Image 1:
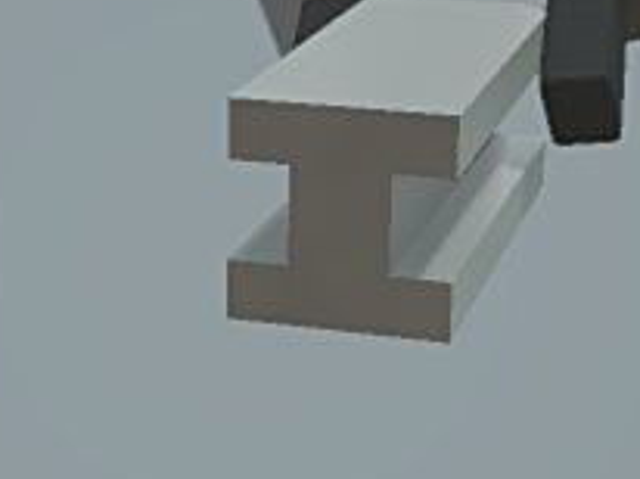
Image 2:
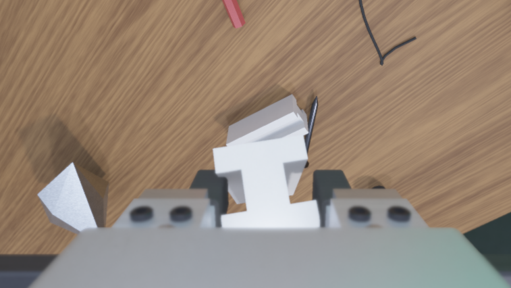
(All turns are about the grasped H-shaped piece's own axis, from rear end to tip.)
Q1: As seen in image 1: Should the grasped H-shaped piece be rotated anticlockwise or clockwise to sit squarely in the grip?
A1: Anticlockwise
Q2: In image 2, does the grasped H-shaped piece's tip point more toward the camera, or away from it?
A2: Away
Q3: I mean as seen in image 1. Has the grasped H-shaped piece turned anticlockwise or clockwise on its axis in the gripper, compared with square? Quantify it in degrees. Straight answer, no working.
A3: 9° clockwise
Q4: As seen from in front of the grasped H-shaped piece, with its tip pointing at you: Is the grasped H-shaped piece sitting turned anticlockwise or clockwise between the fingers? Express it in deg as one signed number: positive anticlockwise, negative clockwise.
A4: -9
